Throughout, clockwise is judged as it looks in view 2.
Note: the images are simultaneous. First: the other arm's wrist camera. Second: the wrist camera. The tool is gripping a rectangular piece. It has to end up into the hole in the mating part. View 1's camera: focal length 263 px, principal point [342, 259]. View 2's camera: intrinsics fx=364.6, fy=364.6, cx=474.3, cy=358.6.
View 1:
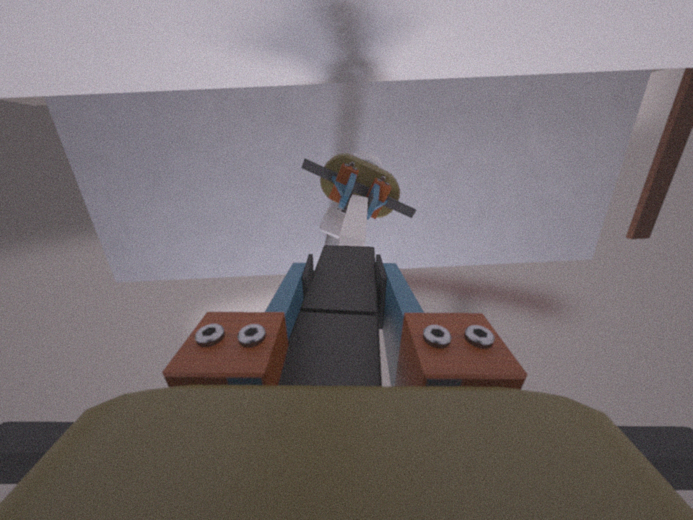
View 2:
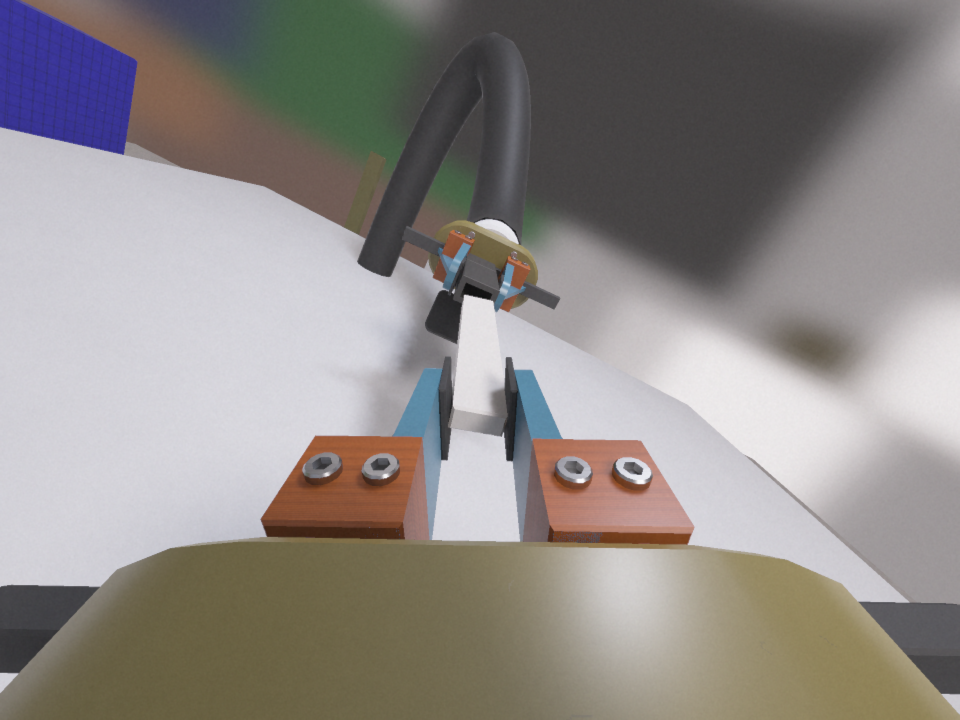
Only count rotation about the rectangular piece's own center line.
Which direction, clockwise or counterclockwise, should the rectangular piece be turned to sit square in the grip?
counterclockwise
